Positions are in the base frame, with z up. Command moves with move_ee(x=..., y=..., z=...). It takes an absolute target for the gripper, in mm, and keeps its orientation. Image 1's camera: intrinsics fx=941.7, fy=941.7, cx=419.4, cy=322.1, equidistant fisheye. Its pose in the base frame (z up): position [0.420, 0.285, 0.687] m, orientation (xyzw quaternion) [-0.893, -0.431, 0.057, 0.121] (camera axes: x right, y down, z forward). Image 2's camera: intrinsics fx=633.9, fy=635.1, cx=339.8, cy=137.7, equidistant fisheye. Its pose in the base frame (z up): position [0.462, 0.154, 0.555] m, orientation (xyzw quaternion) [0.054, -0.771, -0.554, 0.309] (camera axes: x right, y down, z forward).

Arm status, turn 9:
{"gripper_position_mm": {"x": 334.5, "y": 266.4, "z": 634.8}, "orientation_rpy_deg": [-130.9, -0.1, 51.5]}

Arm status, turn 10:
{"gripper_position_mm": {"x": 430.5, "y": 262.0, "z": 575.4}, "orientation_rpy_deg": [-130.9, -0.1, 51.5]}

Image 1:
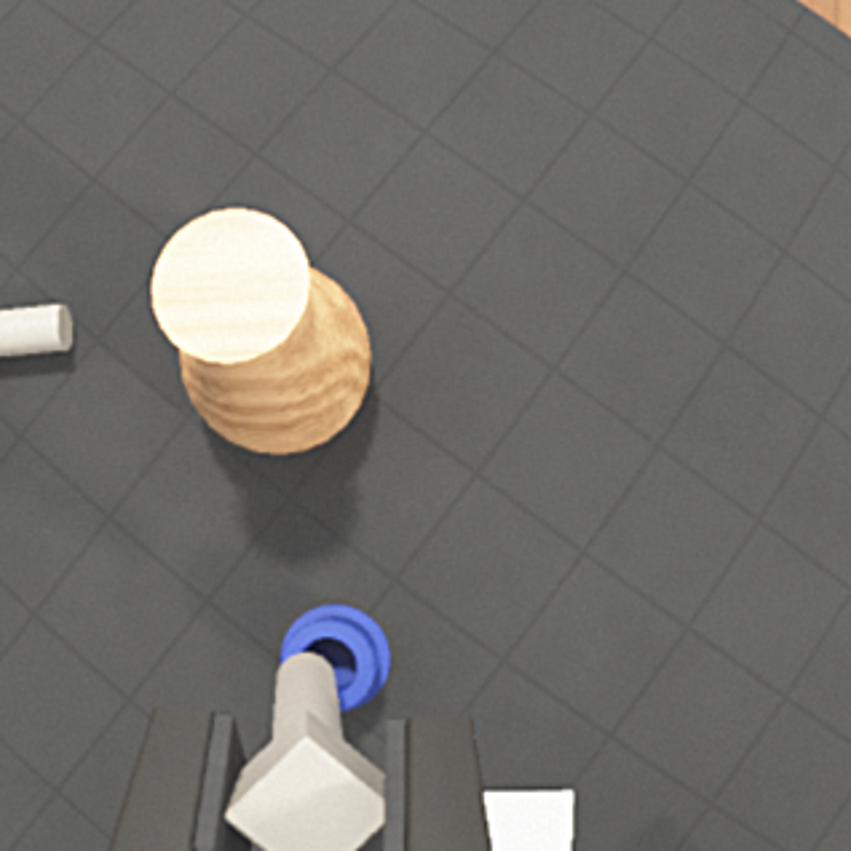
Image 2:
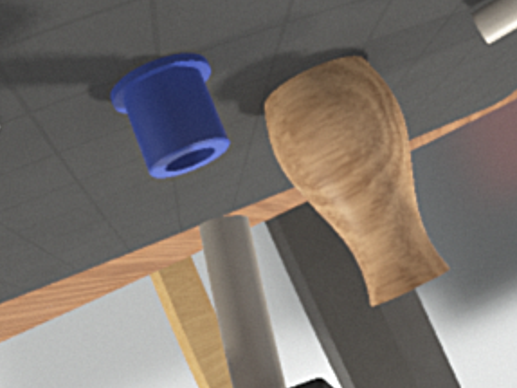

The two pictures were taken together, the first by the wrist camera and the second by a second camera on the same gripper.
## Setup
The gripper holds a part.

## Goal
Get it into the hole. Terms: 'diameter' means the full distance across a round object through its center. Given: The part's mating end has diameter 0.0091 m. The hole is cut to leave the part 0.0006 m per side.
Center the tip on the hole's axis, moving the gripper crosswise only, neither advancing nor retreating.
move_ee(x=431.0, y=264.3, z=575.4)

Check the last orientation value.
[-130.9, -0.1, 51.5]

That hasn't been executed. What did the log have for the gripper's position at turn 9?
{"x": 334.5, "y": 266.4, "z": 634.8}
